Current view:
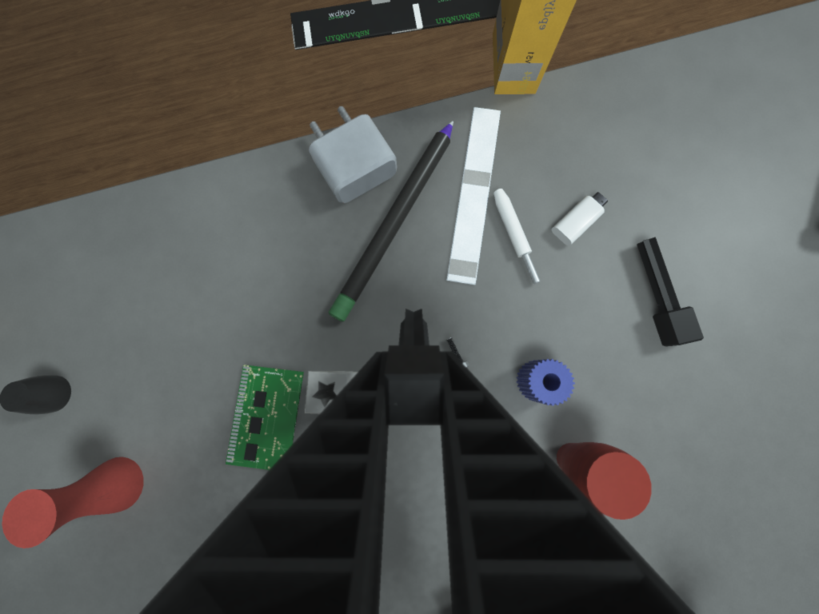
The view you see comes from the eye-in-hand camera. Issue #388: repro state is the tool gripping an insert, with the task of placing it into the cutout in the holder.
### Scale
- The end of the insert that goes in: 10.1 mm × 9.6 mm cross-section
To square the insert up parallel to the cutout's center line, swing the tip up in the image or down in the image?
down
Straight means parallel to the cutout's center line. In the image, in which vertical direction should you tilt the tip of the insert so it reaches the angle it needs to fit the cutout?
Down
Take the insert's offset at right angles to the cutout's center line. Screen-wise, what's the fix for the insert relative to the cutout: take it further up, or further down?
Take it further down on the screen.
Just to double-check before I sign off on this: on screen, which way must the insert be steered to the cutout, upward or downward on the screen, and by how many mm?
Downward, 28 mm
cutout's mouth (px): [325, 393]
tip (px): [413, 318]
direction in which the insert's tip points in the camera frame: [0.02, -0.30, 0.95]
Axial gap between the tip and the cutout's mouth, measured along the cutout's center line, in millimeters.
Hard to tell from nearly end-on: roughly 0 to 14 mm. A look from the side would settle it.
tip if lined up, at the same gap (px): [322, 393]
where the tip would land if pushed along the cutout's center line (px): [413, 320]
